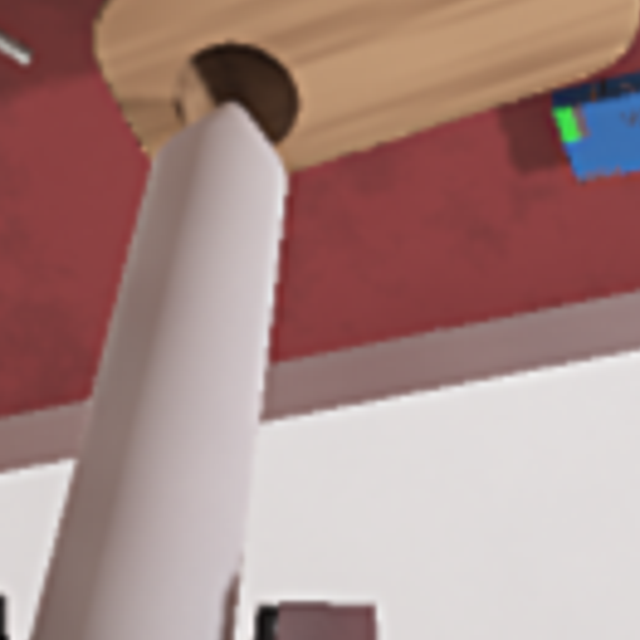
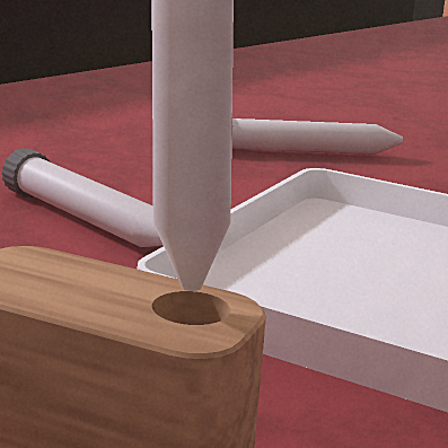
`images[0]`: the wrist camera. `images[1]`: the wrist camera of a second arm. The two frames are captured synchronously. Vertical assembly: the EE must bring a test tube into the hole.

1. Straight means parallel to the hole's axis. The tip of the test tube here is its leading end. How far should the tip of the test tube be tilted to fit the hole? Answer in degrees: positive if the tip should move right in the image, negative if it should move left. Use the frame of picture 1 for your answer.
+5°
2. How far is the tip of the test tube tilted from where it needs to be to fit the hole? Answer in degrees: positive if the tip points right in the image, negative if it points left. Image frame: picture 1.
-5°
